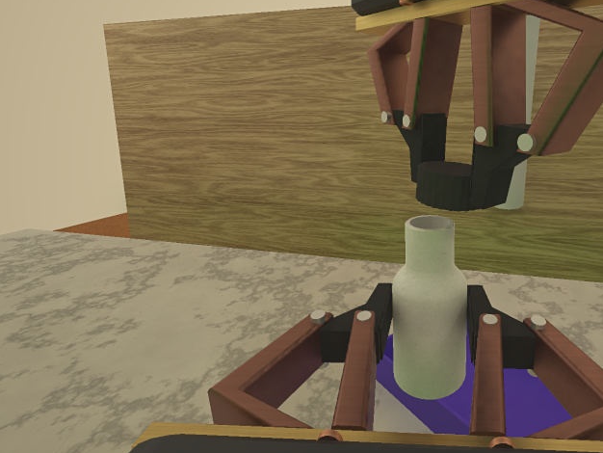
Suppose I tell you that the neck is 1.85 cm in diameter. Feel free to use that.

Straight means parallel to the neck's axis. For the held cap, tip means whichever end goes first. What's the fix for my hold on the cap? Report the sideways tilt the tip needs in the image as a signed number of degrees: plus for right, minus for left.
5°
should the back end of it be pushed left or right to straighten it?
left
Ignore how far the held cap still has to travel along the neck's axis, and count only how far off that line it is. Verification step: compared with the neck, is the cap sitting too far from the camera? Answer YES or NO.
NO
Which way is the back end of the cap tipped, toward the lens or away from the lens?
Toward the lens
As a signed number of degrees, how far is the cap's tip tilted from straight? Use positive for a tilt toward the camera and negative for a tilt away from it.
-2°
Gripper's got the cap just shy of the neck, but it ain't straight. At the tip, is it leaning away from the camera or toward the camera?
Away
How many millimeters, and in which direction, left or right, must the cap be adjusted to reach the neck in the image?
7 mm, left
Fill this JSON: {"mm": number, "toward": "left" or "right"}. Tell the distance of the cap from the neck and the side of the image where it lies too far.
{"mm": 7, "toward": "right"}
